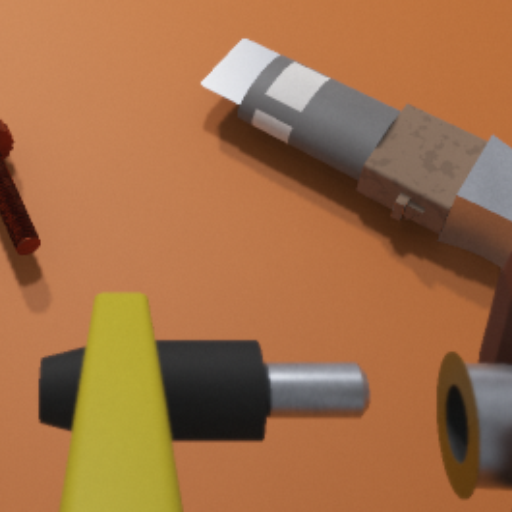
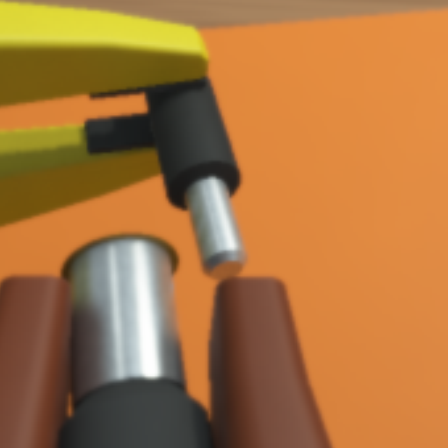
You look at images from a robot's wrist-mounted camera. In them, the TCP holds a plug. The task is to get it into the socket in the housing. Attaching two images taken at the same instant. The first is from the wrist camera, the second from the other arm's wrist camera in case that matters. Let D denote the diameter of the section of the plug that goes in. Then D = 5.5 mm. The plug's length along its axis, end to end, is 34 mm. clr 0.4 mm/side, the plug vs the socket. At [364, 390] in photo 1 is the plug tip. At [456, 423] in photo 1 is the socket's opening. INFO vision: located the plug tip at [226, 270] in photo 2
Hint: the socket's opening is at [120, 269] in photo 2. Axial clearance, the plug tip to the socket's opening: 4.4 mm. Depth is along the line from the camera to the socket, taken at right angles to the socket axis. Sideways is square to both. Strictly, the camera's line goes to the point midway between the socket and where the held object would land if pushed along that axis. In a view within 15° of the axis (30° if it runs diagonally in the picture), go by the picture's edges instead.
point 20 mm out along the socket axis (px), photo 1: [223, 410]
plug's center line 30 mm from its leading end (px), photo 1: [76, 390]
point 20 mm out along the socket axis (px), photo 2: [108, 109]
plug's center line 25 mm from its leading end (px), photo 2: [181, 101]
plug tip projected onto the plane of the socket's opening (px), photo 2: [234, 310]
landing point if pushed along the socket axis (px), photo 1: [407, 392]
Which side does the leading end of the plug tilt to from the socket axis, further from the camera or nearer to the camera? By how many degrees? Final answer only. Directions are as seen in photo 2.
further, 0.5 degrees
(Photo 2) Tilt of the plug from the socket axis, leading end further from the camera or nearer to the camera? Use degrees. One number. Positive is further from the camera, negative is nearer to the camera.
0.5
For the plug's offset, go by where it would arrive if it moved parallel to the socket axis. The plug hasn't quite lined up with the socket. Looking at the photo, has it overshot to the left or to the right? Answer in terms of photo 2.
It has overshot to the right.
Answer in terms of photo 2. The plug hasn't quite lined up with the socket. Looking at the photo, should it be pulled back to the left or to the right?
It should be pulled back to the left.
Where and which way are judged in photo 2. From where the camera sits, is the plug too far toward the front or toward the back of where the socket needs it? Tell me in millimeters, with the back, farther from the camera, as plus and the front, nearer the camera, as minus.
+12 mm
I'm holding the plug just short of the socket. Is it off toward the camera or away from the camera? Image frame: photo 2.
It's off away from the camera.
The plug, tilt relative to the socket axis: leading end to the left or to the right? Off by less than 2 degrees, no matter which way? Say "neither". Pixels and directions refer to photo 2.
right
